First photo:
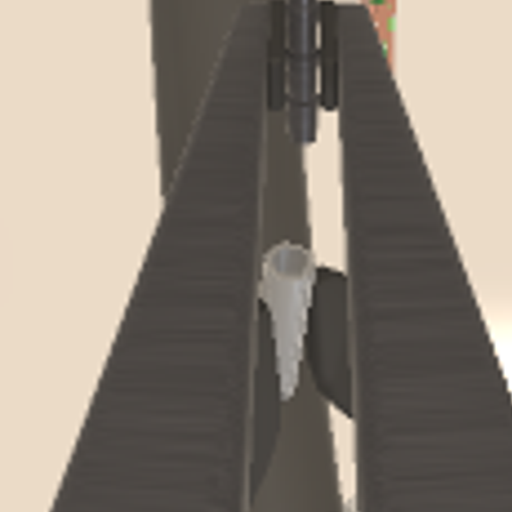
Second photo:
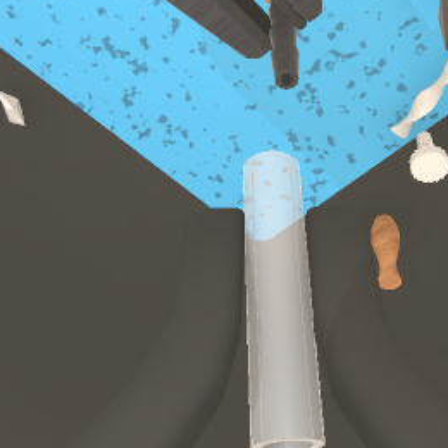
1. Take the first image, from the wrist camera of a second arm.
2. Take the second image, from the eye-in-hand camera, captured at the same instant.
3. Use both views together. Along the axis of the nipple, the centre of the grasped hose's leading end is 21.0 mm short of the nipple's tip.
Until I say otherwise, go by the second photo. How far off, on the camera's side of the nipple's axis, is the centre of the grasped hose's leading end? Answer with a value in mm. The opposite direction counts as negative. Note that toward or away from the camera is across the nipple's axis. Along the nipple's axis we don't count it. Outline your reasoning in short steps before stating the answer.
The second photo: leading end at [270, 166], nipple at [286, 79]
The first photo: leading end at [290, 261], nipple at [302, 138]
Let g be the gap along the axis, d the offset away from the second photo's camera, and s the offset to the right in the second photo
s ≈ -3.0 mm
In the second photo it looks 11.3 mm out along the axis: 0.58 g + 0.81 d + 0.02 s = 11.3
In the first photo it looks 18.8 mm out along the axis: 0.83 g - 0.45 d - 0.33 s = 18.8
Solving: g = 20.9 mm, d = -1.0 mm
=> 1.0
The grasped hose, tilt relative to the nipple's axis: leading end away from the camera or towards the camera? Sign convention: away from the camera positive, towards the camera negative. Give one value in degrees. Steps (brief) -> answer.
If it were straight, the grasped hose would be seen about 44° from end-on
It's seen about 54° from end-on
Its tail end leans 54 - 44 = 10° away from the camera, so its leading end points towards the camera
=> -10
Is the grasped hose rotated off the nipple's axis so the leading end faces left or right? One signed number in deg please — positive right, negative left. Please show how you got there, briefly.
Leading end at [270, 166]
30 mm back along its center line: [284, 393]
If it were straight, that would be at [278, 374]
The difference has a component of 4.5 px right
At about 9.66 px/mm, that's 4.5 / 9.66 = 0.5 mm
Its tail end leans asin(0.5 / 30) = 1° that way, so its leading end points left
=> -1
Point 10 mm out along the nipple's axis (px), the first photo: [302, 193]
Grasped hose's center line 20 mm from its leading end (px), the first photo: [279, 336]
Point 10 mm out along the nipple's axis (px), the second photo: [289, 119]
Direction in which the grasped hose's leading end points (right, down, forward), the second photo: [-0.05, -0.83, 0.55]
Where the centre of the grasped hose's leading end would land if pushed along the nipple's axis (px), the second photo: [267, 75]
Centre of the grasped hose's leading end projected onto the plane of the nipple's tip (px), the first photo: [289, 148]
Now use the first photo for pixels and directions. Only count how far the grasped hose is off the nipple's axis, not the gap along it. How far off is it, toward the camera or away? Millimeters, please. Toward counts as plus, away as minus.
+2.5 mm
